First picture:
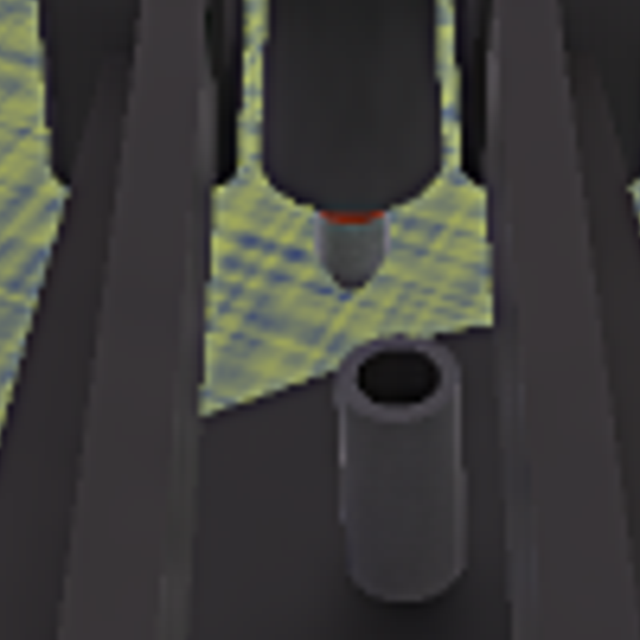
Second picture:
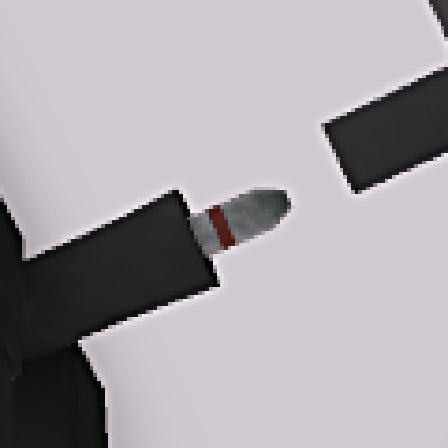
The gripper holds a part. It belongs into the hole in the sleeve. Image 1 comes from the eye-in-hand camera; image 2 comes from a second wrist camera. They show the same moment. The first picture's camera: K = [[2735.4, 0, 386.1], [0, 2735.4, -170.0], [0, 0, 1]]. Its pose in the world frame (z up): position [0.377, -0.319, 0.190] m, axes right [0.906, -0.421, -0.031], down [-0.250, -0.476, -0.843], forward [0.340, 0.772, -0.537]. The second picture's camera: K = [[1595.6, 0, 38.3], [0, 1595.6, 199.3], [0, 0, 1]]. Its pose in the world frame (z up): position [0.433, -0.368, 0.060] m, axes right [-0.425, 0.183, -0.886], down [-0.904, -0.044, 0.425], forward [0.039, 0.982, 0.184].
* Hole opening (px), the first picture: (398, 377)
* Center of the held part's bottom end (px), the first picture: (352, 281)
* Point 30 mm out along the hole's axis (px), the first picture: (383, 13)
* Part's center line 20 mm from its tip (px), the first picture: (351, 38)
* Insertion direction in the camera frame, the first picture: [0.03, 0.84, 0.54]
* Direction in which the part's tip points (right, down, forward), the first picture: [0.00, 0.84, 0.54]
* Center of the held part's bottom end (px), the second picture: (289, 198)
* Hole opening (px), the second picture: (337, 160)
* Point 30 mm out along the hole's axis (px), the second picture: (85, 277)
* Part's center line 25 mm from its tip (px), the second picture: (81, 287)
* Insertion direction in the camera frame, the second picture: [0.89, -0.42, -0.18]
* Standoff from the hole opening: 6.5 mm
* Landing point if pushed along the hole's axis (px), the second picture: (343, 172)
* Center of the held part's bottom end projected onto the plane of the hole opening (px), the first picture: (355, 353)
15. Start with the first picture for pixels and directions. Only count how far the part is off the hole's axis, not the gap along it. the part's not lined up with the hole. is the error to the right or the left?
to the left
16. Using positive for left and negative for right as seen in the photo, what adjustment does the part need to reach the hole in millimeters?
-2.8 mm
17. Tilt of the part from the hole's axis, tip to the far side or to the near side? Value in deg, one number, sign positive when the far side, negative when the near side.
0
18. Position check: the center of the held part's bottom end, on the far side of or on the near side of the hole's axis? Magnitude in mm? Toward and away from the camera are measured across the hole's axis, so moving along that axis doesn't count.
Far side, 2.4 mm
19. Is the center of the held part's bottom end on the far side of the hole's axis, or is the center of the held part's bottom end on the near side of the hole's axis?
Far side
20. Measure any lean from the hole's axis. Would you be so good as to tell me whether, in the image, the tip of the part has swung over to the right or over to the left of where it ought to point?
It has swung 2° over to the left.
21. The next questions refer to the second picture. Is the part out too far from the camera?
Yes
